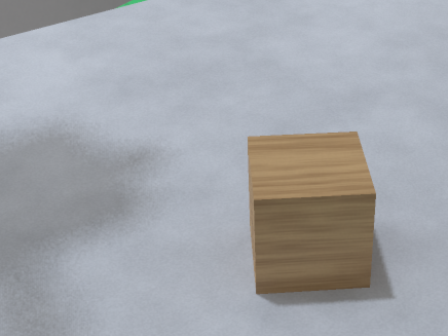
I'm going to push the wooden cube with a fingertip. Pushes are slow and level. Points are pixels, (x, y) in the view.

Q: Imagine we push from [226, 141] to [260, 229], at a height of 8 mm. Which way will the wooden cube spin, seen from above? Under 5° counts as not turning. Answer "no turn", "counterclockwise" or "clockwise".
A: counterclockwise
